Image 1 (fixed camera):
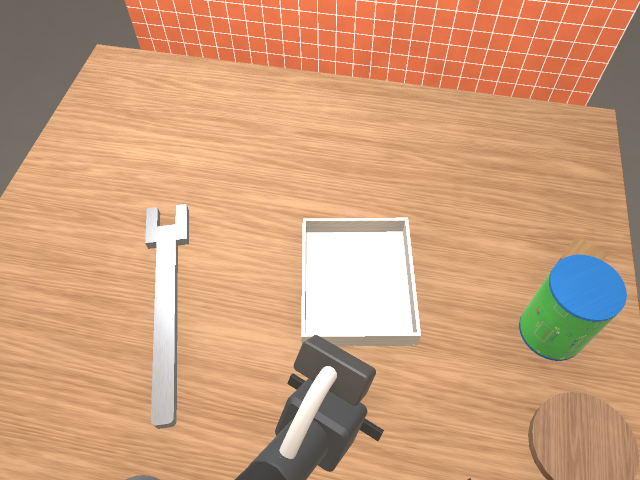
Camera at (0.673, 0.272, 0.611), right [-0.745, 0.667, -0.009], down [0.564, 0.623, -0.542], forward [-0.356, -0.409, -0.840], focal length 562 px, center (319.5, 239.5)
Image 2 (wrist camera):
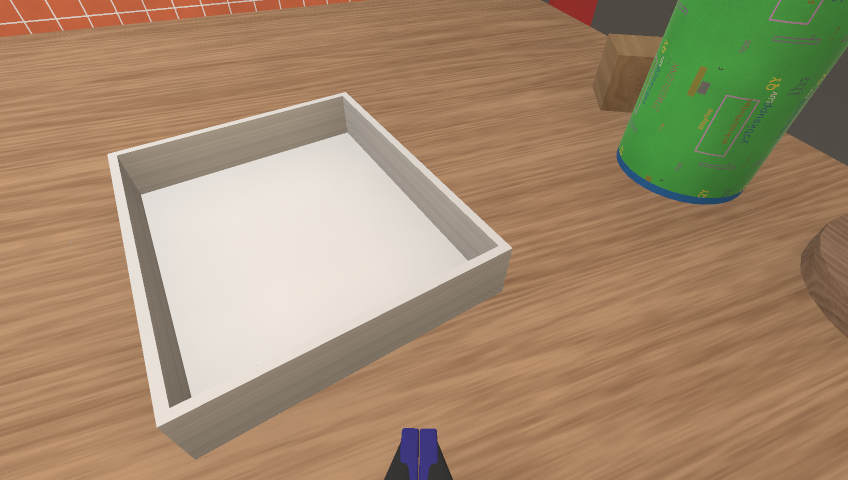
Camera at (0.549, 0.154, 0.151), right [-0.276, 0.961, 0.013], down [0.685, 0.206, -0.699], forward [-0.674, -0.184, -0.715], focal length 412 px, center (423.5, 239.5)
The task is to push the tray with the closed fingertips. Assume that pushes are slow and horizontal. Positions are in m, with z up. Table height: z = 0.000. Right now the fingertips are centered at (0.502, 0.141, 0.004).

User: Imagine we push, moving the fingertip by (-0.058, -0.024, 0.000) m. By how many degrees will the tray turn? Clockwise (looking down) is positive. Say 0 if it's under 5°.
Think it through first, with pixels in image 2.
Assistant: The push goes from (419, 440) to (404, 291).
In image 2, it goes mostly up.
The center of mass is at (296, 227). Projected to the push's height, it's at (298, 233).
The push's line passes right of the center of mass.
Pushing up, right of the center of mass, turns it counterclockwise.
Answer: -9
